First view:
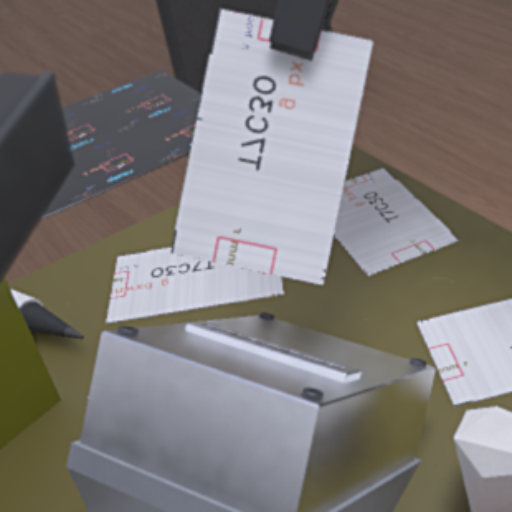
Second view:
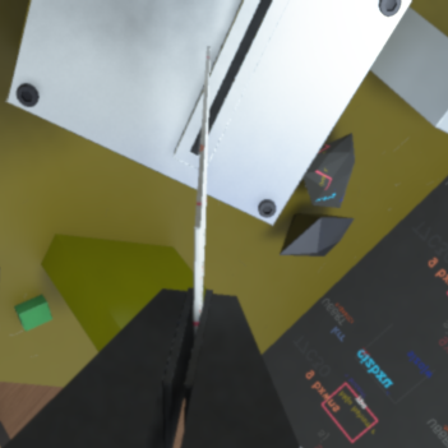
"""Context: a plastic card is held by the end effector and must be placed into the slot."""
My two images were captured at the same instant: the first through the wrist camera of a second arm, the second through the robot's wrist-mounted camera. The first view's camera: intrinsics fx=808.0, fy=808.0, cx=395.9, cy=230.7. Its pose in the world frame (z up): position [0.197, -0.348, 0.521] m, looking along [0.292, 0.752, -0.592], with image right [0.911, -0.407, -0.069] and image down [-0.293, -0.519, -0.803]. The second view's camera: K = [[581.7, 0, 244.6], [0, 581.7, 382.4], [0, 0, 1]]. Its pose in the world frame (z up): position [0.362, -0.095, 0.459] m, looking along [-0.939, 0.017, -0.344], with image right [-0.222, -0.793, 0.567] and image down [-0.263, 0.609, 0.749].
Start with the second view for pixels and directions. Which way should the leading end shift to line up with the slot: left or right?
Right
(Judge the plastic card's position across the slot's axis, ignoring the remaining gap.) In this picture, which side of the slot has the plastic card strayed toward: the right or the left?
It has strayed toward the left.
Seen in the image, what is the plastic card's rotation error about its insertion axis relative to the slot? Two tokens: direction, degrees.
anticlockwise 24
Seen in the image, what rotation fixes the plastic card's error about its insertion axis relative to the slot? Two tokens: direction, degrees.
clockwise 24
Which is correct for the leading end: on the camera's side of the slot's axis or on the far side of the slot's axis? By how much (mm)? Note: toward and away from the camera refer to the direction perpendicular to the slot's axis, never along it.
14 mm to the far side
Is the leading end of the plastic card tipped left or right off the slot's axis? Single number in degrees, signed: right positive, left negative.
1
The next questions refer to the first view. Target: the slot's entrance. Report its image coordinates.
(271, 345)
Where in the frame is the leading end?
(247, 269)
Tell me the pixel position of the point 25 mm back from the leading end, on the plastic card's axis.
(261, 198)
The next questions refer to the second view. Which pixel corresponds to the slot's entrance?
(233, 70)
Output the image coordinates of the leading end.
(205, 151)
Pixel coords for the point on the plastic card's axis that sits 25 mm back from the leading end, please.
(203, 195)
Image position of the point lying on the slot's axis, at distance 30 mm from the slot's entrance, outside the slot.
(237, 109)
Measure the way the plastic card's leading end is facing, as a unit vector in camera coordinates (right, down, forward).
[-0.03, -0.71, 0.70]
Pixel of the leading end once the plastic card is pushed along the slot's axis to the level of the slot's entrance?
(206, 120)
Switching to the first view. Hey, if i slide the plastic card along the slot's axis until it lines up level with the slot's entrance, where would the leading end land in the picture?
(233, 332)
